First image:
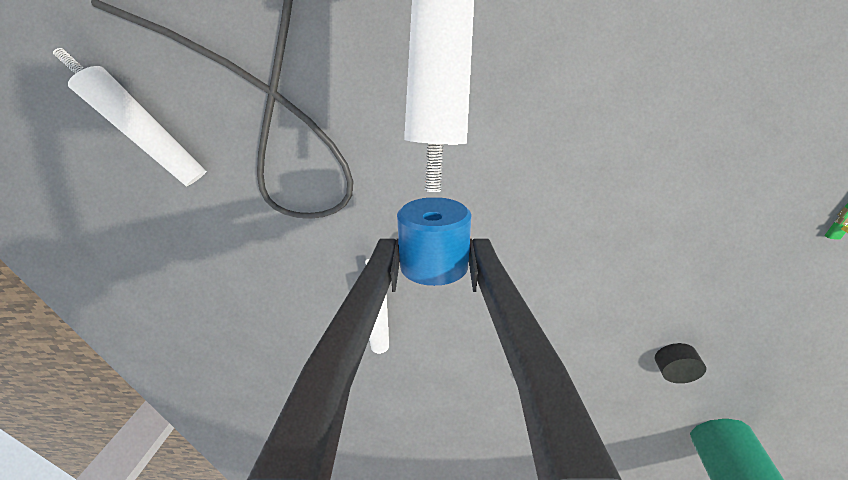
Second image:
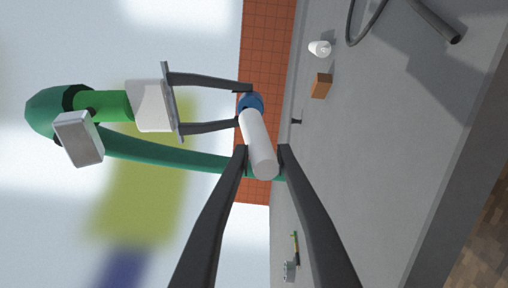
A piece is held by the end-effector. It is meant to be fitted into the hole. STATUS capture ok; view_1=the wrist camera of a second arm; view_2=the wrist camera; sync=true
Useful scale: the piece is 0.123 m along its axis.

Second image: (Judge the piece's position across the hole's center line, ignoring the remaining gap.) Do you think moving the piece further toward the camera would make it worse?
Yes

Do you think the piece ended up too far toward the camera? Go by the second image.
Yes

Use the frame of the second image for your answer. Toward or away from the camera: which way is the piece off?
Toward the camera

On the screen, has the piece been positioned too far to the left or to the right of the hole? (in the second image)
It has been positioned too far to the right.

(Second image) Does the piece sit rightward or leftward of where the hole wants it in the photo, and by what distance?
Rightward, 3.6 mm

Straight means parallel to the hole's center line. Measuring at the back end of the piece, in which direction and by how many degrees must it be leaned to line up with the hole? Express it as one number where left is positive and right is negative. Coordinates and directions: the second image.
+10°

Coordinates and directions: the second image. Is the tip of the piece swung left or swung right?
It's swung left.

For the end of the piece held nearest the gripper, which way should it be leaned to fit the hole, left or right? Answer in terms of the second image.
left
